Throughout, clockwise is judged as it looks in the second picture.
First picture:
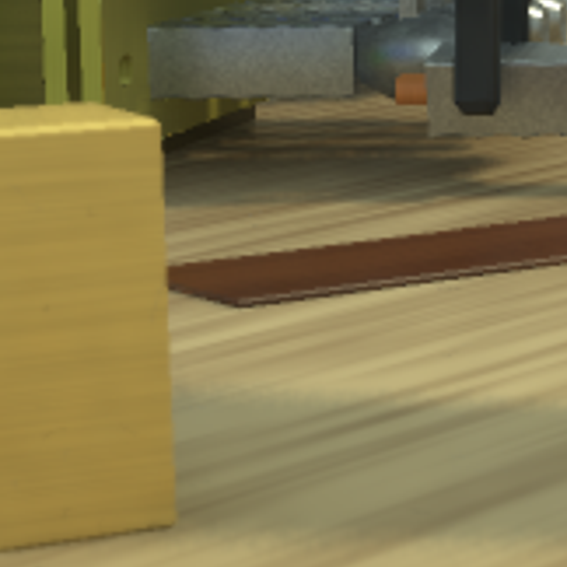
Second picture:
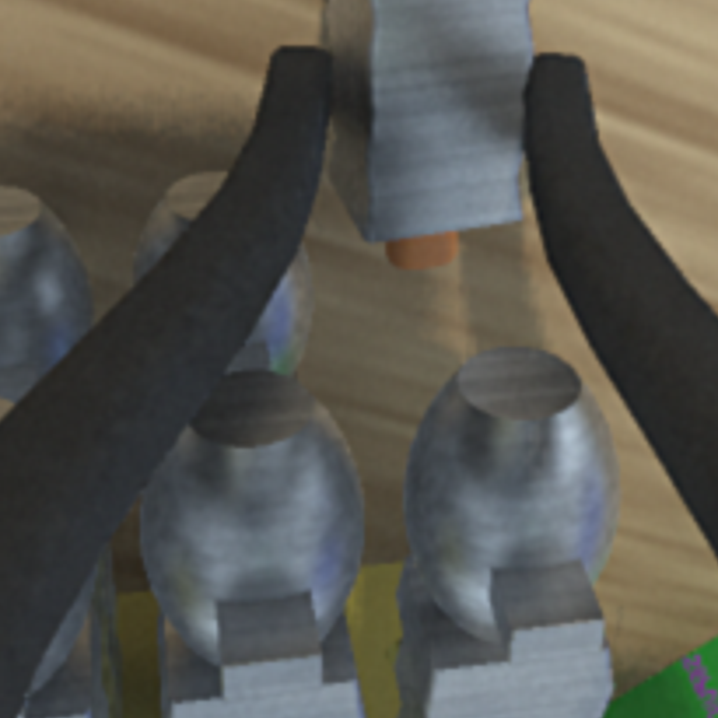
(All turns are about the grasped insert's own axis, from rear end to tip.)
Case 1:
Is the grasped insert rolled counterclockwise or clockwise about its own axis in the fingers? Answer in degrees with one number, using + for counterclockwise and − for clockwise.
20
